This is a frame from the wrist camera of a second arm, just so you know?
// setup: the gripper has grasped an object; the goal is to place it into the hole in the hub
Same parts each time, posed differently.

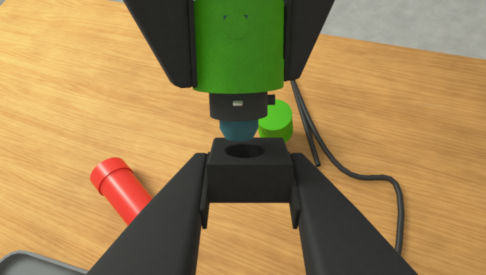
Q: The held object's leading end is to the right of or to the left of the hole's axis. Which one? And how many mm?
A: 2.1 mm left
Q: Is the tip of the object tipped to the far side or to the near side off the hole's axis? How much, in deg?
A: 2.4° to the near side

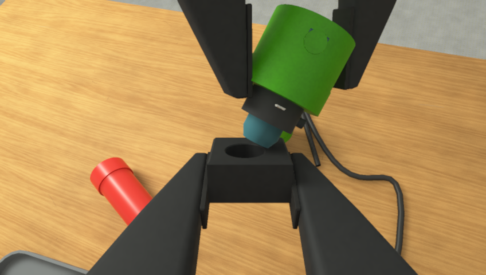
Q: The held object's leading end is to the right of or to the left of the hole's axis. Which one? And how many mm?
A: 4.0 mm right
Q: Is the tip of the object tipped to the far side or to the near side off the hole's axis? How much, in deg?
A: 12.6° to the near side

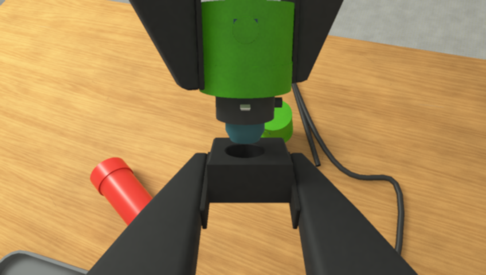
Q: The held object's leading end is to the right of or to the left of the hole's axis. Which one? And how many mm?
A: 0.0 mm
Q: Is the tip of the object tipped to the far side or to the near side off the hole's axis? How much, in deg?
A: 0.0°

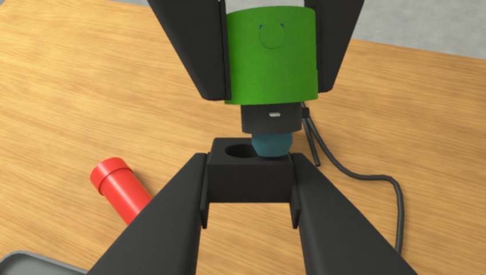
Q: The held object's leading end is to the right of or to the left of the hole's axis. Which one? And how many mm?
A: 10.2 mm right
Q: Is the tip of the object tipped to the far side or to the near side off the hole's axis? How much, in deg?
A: 9.2° to the near side

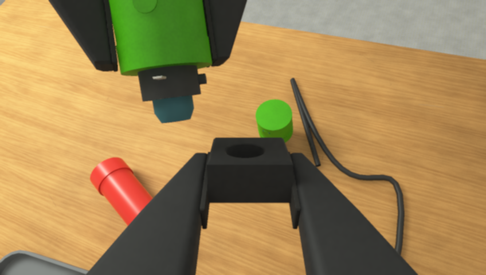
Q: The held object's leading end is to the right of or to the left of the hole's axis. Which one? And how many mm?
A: 25.1 mm left
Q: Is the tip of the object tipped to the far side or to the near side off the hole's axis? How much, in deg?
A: 11.8° to the near side

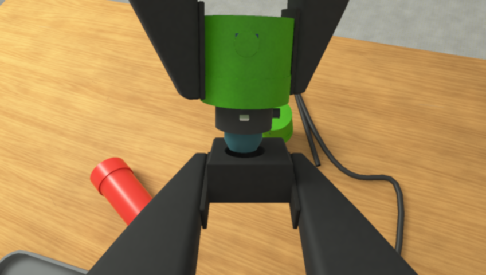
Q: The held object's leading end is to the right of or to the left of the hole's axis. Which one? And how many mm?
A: 0.8 mm left
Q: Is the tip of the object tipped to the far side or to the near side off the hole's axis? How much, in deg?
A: 0.8° to the near side

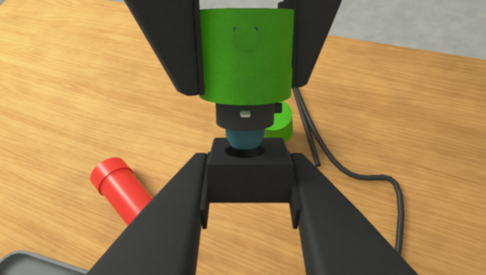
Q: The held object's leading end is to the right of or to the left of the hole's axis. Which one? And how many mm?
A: 0.0 mm
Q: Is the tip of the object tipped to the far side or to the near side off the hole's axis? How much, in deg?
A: 0.4° to the far side
